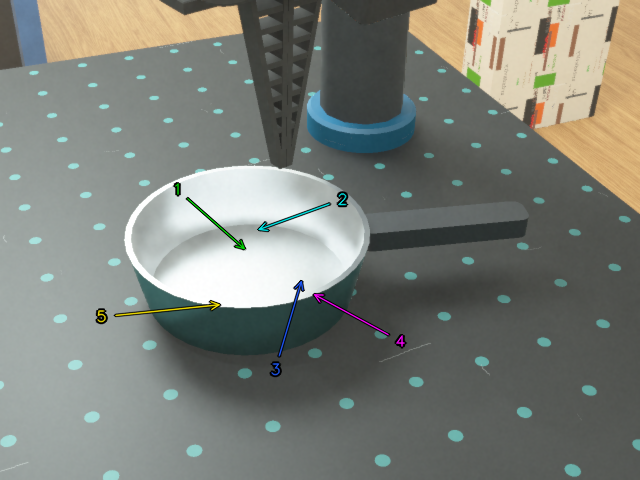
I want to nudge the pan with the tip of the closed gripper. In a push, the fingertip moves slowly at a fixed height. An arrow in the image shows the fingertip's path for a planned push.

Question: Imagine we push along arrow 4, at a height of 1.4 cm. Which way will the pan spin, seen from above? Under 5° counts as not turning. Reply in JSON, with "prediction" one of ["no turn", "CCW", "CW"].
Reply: {"prediction": "no turn"}

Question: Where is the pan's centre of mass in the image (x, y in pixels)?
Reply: [261, 265]
